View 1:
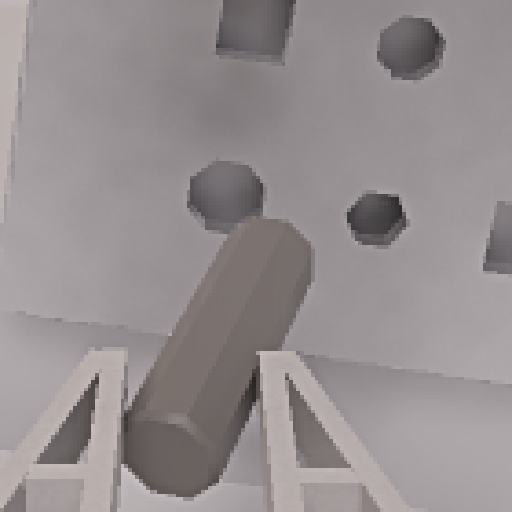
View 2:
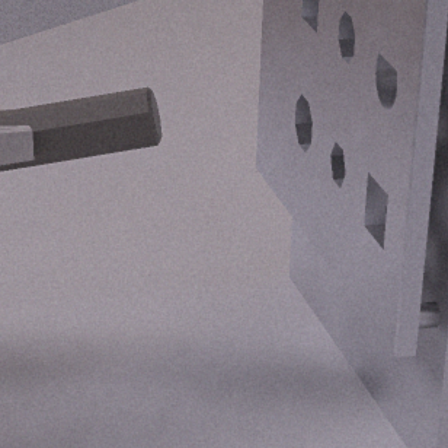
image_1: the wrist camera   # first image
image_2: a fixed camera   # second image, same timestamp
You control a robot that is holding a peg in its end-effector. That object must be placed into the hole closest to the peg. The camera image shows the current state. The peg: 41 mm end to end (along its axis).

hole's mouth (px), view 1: (226,197)
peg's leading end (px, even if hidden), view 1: (272,253)
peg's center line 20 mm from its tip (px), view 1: (225,344)
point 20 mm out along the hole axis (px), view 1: (229,248)
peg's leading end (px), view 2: (156,115)
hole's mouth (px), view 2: (303,123)
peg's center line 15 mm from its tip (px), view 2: (83,127)
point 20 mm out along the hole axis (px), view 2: (211,129)
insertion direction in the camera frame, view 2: [0.94, -0.11, 0.32]
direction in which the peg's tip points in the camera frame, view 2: [0.99, -0.16, -0.04]
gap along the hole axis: 32.9 mm
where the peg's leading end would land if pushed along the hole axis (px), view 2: (311,106)
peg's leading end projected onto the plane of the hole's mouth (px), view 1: (261,167)

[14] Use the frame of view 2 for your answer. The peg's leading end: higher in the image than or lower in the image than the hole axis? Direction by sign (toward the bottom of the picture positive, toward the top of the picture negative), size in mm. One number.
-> -3.4

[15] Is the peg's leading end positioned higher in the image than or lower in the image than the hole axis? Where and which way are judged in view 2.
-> higher

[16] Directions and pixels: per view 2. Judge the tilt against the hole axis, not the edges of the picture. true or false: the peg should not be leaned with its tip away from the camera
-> false

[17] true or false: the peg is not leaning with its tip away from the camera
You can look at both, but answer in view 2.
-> true

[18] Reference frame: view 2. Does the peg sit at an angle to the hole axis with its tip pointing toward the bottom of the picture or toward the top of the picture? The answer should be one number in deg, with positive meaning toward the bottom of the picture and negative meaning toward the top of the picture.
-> -6

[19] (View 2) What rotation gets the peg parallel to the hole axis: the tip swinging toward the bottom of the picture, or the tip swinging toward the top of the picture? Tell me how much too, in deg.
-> down, 6°

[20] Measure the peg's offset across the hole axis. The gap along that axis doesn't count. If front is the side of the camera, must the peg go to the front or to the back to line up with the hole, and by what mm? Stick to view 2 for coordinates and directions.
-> To the back, 6.0 mm.

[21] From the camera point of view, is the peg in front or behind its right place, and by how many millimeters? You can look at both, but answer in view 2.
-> In front, 6.0 mm
